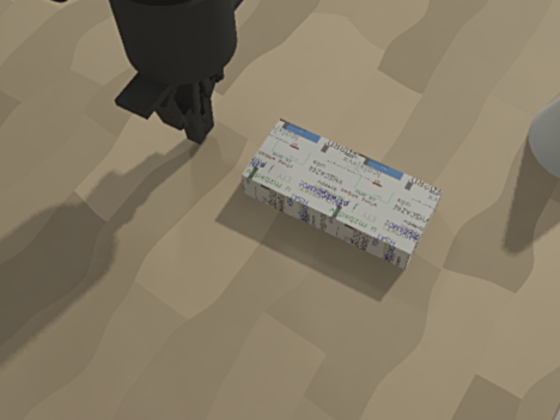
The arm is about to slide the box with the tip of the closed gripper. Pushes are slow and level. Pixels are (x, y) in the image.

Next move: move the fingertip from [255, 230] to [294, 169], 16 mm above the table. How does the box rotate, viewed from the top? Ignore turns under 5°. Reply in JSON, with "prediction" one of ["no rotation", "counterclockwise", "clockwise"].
{"prediction": "clockwise"}
